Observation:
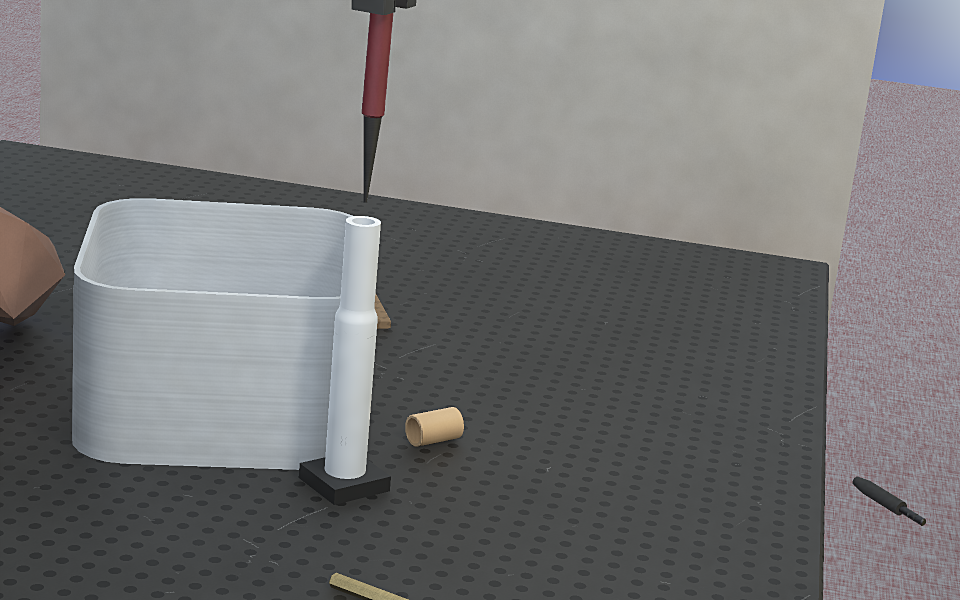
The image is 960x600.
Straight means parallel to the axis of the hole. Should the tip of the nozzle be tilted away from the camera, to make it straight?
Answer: Yes
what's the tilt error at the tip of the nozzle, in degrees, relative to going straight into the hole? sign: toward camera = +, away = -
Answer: +2°
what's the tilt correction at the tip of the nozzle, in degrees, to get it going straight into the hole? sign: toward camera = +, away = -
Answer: -2°
